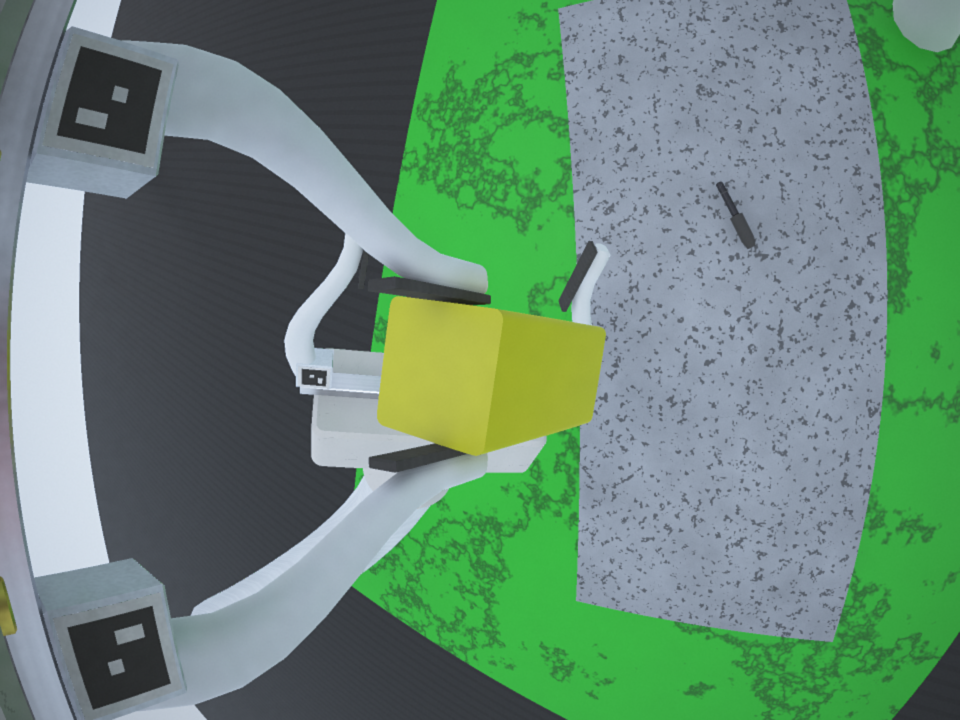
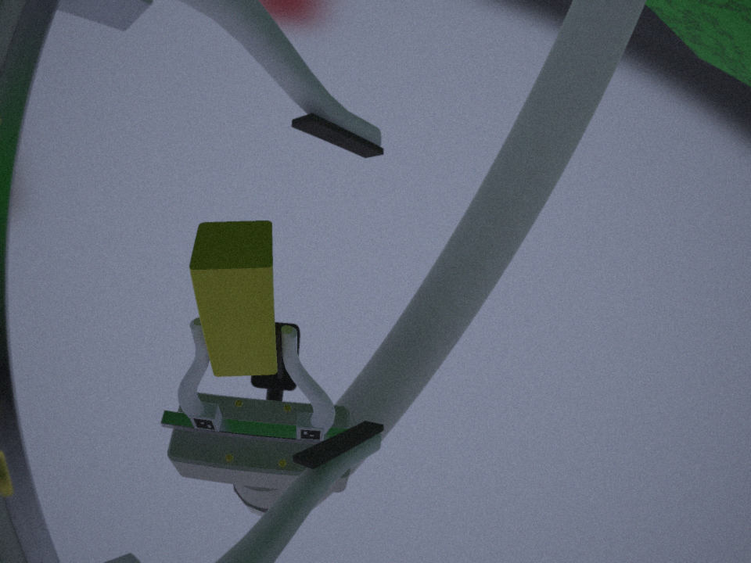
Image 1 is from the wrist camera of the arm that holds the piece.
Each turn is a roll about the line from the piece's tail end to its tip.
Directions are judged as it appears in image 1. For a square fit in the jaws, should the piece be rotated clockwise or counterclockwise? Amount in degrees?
counterclockwise, 10 degrees
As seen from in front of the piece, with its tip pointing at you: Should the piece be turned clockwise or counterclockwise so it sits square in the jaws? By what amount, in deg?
clockwise, 10 degrees
